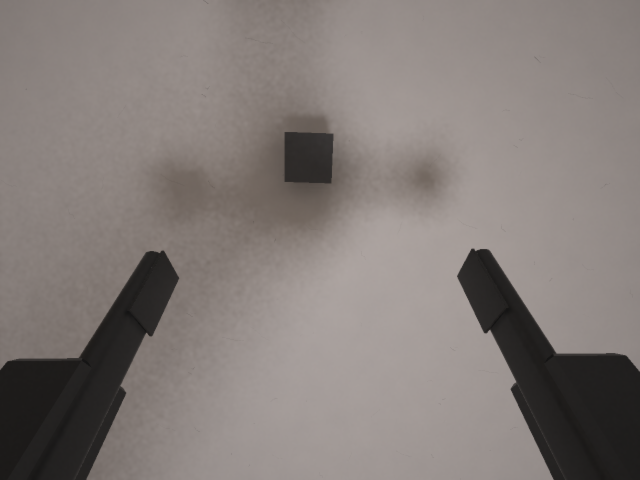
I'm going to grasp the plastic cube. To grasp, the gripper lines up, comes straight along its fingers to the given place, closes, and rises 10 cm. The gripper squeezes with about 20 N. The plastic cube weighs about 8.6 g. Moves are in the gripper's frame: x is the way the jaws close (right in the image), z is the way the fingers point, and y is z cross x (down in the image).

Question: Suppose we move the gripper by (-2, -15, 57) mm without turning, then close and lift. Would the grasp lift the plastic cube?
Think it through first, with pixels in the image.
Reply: Open fingertips: (203, 151) and (422, 150)
Their height above the table: 12 mm
Way in: clear.
The fingers overlap it by 15 mm from their tips.
Width at the pads: 20 mm
Once gripped, the pads press on it head-on.
Weight: about 8.6 g
Center of mass: (309, 159)
The pads can hold that.
Answer: Yes
